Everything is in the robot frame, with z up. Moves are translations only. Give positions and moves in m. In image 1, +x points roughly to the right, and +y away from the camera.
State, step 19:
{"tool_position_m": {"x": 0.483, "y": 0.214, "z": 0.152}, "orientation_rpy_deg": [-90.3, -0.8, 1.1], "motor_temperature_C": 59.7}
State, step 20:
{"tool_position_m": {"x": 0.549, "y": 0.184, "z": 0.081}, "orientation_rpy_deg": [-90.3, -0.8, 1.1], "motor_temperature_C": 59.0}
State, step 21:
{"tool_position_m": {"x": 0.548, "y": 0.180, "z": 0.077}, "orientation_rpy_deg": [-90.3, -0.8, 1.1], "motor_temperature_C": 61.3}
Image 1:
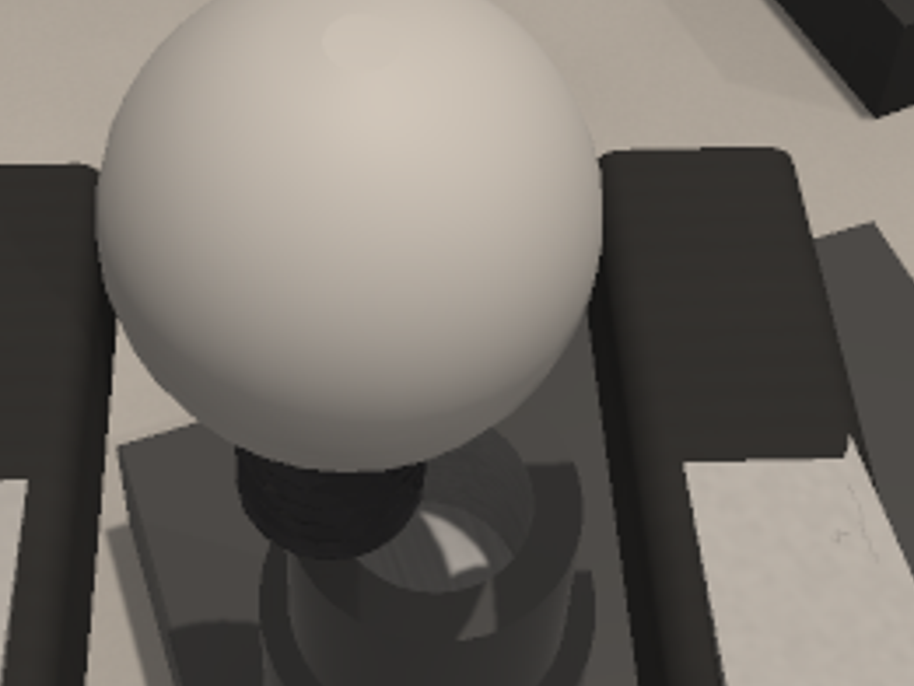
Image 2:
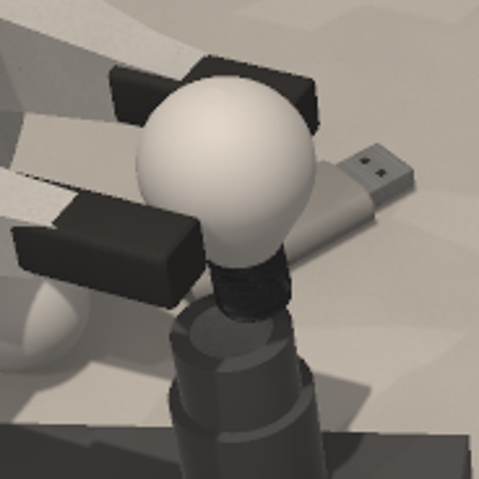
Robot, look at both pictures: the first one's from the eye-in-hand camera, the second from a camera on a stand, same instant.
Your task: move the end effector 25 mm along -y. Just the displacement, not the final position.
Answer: {"x": 0.000, "y": -0.025, "z": 0.000}
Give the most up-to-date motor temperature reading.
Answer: 61.3 C
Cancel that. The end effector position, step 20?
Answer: {"x": 0.549, "y": 0.184, "z": 0.081}
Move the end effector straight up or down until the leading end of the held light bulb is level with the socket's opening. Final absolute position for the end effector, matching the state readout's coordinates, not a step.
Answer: {"x": 0.548, "y": 0.180, "z": 0.076}
